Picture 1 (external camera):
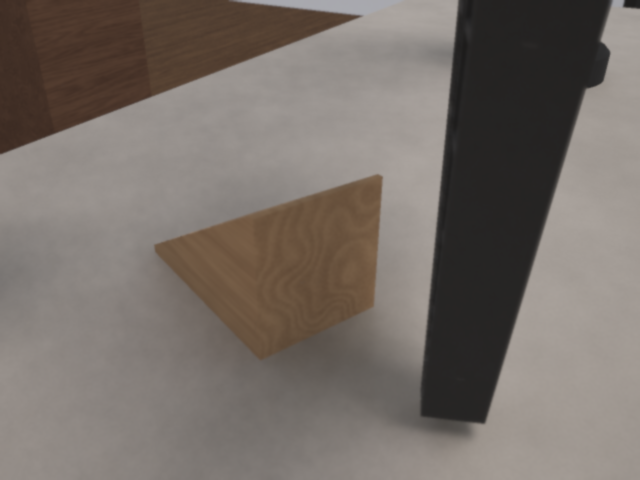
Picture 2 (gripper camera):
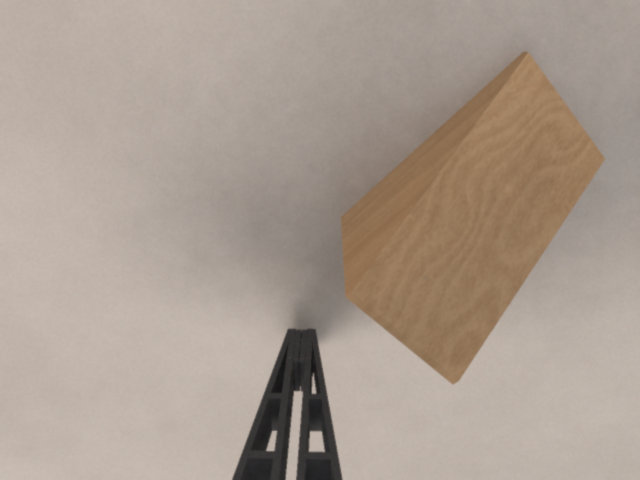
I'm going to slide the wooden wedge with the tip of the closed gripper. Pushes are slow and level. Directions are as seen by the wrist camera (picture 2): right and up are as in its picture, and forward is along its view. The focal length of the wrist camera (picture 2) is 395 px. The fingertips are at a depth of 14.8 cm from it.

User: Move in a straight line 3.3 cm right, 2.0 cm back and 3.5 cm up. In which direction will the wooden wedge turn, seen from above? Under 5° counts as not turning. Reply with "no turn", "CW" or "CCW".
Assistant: no turn
